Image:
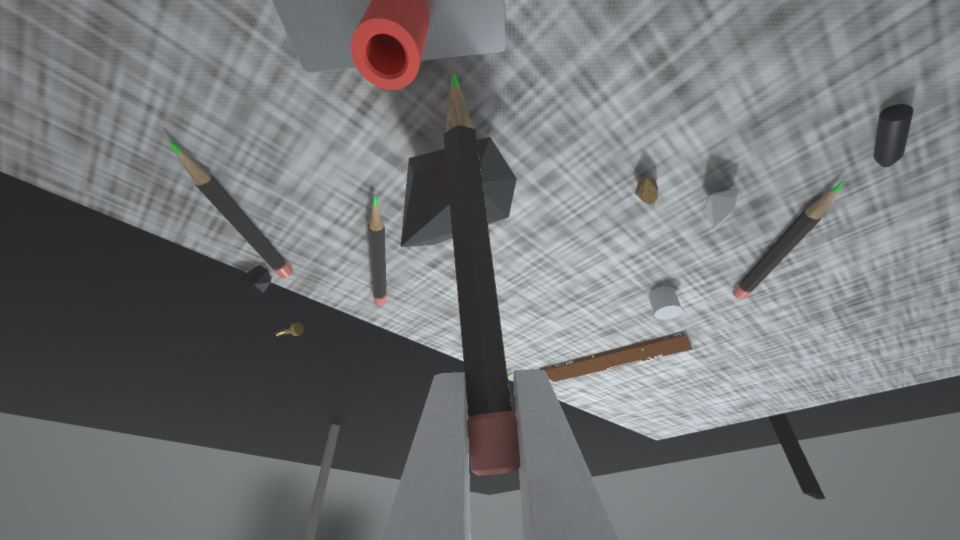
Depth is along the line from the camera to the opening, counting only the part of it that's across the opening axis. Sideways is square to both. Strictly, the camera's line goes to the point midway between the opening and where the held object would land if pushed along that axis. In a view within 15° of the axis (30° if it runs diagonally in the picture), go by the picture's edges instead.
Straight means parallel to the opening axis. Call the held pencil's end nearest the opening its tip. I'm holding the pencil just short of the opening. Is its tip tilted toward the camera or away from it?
Toward the camera.
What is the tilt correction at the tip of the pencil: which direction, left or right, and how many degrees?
Right, 12°
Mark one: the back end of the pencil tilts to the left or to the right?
right
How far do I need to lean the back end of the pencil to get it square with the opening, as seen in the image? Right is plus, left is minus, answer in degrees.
-12°
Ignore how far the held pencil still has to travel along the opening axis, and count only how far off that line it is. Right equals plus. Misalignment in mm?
22.8 mm
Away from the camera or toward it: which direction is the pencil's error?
Toward the camera.
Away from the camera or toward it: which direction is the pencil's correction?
Away from the camera.
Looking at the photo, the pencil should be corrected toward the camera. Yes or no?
No
